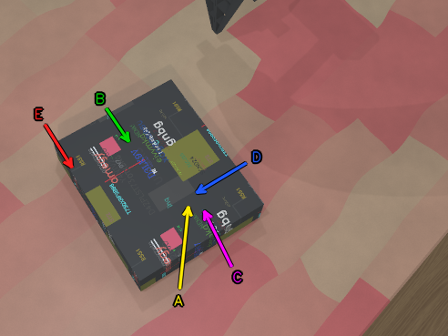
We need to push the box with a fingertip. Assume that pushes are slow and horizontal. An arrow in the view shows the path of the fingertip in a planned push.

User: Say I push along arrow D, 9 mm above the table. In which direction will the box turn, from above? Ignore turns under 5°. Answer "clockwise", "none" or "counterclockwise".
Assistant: clockwise
